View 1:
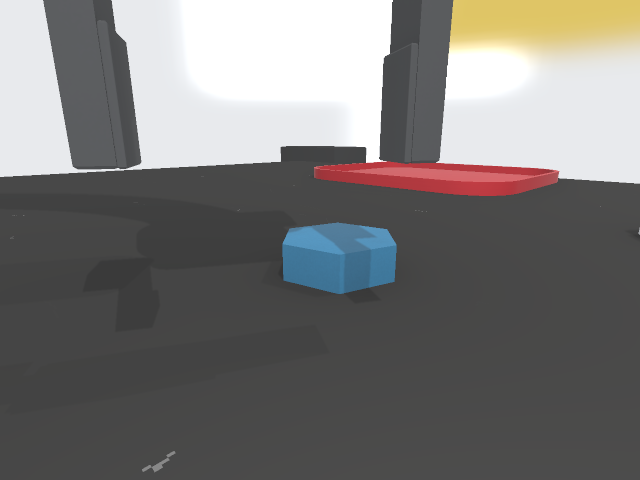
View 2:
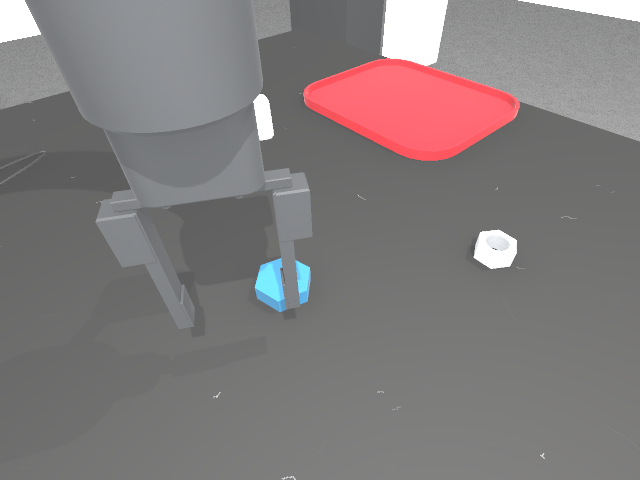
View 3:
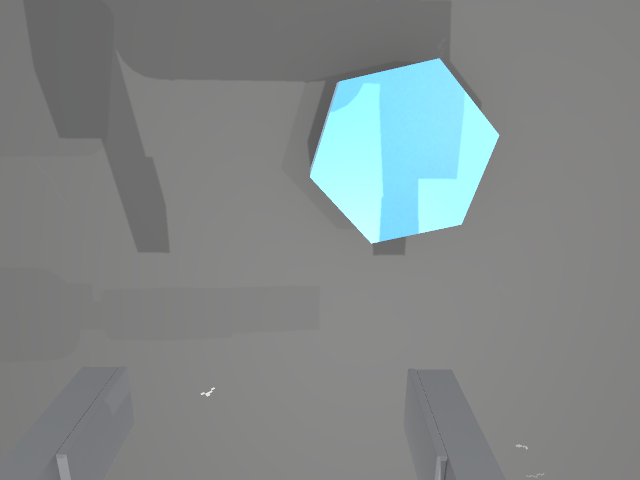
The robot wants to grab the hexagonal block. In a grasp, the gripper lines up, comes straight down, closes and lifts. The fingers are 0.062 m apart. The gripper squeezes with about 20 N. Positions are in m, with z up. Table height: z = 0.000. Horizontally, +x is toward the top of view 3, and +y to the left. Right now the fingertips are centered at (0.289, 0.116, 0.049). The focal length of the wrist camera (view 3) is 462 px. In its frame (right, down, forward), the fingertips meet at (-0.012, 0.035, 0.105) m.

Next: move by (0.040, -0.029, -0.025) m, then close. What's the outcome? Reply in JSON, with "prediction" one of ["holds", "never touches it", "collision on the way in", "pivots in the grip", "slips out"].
{"prediction": "never touches it"}

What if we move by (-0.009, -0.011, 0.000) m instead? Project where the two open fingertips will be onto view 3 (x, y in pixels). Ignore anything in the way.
(182, 426) and (448, 428)

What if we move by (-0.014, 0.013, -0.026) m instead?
(127, 378) and (342, 380)

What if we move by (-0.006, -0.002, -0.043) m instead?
(193, 325) and (386, 327)

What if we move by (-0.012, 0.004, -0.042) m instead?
(175, 344) and (368, 346)
